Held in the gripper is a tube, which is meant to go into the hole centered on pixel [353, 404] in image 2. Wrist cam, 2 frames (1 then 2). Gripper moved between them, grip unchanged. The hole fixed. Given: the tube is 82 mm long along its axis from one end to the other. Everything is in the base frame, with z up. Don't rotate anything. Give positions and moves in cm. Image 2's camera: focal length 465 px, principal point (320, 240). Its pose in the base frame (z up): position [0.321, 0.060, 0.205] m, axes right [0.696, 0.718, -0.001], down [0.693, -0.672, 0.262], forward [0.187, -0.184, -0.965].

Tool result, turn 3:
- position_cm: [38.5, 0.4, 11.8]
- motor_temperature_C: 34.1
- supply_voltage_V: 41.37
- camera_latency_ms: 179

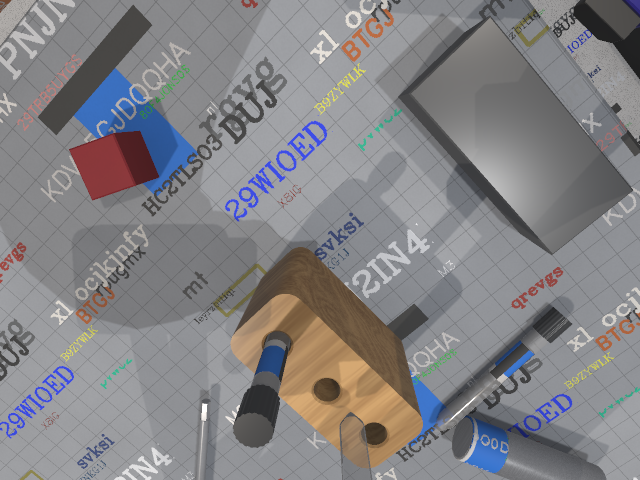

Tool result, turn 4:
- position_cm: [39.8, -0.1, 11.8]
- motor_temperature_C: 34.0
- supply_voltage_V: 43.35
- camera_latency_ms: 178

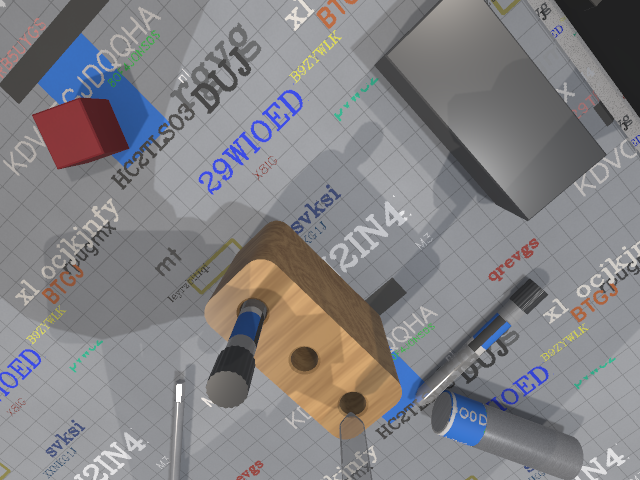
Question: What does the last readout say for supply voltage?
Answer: 43.35 V
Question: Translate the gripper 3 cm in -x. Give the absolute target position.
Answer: [36.8, -0.1, 11.8]
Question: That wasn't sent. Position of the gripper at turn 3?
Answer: [38.5, 0.4, 11.8]
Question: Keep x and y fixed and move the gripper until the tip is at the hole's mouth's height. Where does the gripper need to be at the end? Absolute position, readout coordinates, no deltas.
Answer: [39.8, -0.1, 11.1]
